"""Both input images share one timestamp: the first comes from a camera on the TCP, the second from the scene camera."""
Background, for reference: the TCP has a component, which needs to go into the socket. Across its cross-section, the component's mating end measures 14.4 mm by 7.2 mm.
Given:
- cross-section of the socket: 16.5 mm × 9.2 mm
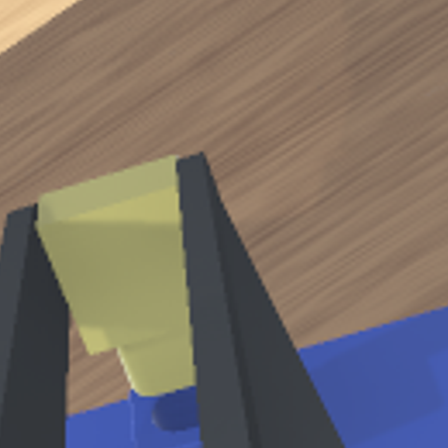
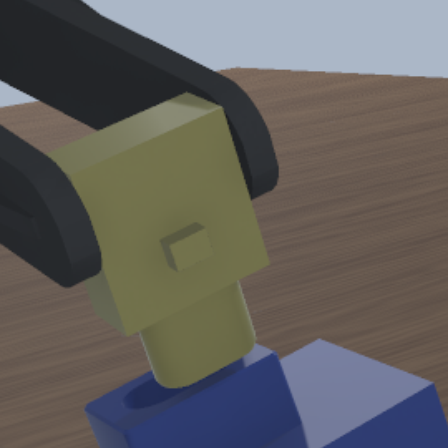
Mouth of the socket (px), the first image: (203, 401)
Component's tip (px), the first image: (178, 376)
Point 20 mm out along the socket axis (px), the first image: (163, 305)
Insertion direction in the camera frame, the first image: [0.32, 0.76, 0.57]
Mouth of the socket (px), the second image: (179, 378)
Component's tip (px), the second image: (207, 361)
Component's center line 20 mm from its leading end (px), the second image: (163, 228)
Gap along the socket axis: 2.2 mm
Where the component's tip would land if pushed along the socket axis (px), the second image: (213, 375)
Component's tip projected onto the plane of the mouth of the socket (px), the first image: (182, 386)

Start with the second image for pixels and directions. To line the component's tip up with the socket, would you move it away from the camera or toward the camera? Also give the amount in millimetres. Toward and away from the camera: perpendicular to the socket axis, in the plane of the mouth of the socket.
3.5 mm away

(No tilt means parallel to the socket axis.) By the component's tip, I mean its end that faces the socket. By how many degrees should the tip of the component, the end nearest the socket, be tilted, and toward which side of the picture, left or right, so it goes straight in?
2° to the right

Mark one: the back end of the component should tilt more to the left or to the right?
left

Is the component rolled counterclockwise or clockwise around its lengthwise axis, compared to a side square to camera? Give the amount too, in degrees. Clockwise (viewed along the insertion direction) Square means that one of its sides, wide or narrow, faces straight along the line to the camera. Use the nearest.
19° counterclockwise

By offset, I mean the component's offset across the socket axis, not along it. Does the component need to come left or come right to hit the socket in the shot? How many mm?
Left, 4.2 mm

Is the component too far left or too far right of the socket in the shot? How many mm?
Right, 4.2 mm

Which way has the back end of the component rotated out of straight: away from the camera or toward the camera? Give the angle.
Toward the camera, 8°

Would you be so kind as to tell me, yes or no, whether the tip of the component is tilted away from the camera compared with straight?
Yes
